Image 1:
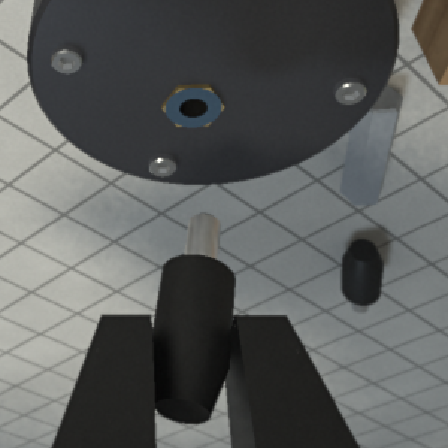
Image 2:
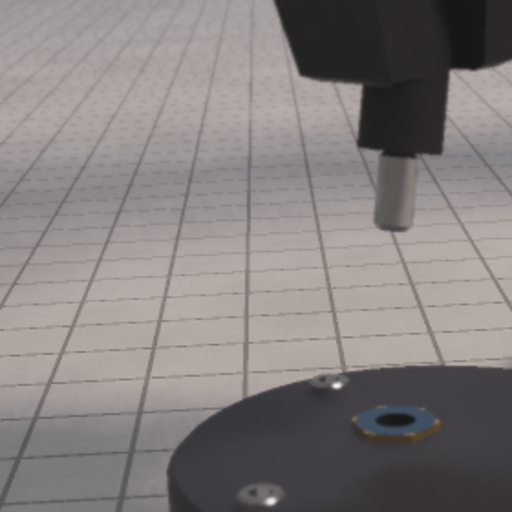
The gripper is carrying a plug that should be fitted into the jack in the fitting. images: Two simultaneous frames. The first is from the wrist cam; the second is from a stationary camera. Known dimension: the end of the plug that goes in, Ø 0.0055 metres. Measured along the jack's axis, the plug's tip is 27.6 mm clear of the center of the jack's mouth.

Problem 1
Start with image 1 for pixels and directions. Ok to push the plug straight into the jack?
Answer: Not yet. Swing the plug's back end 10° right and 2° away from the camera, pivoting on its tip. Shift the plug 0.9 mm away from the camera. Then slide it straight in.

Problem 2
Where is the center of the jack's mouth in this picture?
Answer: [193, 108]

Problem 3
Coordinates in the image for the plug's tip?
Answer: [205, 219]

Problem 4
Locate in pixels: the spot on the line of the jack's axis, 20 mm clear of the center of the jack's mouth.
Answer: [201, 187]

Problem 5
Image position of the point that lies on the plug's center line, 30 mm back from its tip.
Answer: [184, 395]

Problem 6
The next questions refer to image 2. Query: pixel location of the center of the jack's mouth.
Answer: [395, 420]

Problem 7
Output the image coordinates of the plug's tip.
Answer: [392, 230]

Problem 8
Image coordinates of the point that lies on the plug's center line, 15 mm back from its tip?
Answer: [402, 121]

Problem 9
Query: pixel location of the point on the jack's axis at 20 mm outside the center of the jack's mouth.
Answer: [389, 283]

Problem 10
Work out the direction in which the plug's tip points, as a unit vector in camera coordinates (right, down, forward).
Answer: [-0.08, 1.00, 0.05]

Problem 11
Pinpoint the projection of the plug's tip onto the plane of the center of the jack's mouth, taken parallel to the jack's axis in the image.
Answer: [400, 421]

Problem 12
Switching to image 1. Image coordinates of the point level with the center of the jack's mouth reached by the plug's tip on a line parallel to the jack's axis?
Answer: [193, 105]
